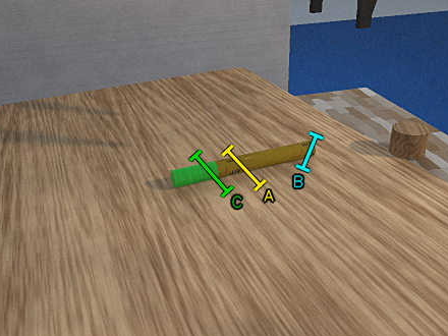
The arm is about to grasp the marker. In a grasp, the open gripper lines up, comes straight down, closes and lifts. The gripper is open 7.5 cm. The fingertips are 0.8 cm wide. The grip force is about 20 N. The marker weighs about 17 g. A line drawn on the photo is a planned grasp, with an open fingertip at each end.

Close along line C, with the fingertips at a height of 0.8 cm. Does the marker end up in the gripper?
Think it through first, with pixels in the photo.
Open fingertips: [195, 155] and [227, 191]
Way in: clear.
The fingers overlap it by 0.8 cm from their tips.
Width at the pads: 1.5 cm
Once gripped, the pads press on it about 5° from head-on.
Weight: about 17 g
Center of mass: [245, 163], 3.6 cm horizontally from the middle of where it's gripped
The pads can hold that.
Answer: Yes.
